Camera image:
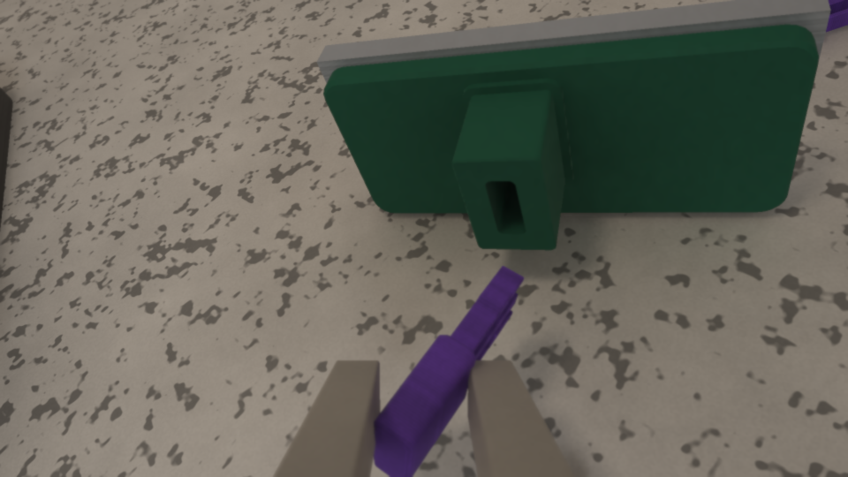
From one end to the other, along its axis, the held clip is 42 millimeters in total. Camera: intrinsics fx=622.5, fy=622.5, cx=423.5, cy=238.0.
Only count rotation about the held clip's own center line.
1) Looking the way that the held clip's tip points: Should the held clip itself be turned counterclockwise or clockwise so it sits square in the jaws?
counterclockwise

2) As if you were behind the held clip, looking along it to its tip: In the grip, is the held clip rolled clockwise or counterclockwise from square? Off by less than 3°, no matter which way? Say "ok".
clockwise

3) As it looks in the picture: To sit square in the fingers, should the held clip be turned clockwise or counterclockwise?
counterclockwise
